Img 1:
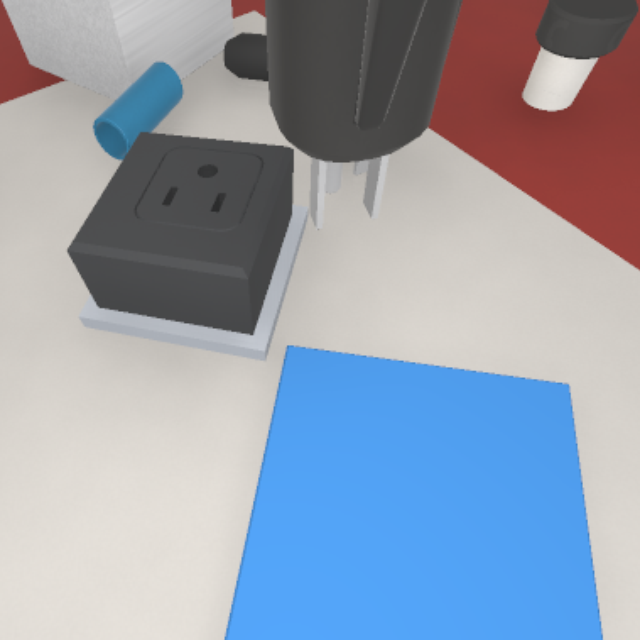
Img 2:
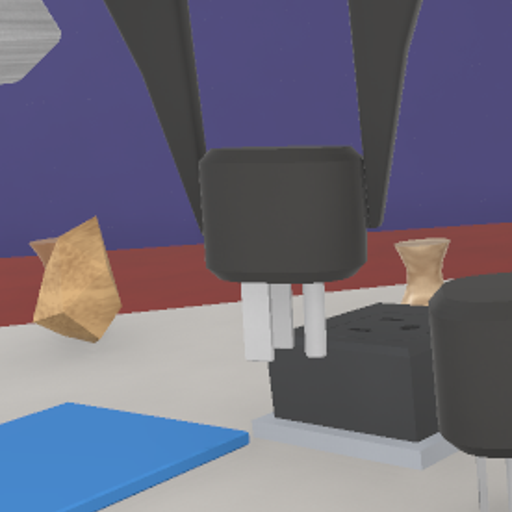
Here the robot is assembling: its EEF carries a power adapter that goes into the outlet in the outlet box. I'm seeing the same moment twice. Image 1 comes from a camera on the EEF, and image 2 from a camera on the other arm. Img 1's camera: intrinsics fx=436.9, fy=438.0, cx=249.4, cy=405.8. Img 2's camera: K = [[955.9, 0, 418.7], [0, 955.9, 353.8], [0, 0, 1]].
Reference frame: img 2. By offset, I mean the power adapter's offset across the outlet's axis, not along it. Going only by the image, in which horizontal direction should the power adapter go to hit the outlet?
Rightward
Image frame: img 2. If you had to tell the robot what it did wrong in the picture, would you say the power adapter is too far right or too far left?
I'd say it's too far left.
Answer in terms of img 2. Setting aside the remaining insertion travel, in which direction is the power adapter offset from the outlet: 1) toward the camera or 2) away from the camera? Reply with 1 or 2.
1
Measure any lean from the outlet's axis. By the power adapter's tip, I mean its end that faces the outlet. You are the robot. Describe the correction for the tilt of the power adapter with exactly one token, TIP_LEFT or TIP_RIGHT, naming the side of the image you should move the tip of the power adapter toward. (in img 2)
TIP_RIGHT
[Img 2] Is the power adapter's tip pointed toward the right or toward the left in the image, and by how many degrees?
Toward the left, 4°
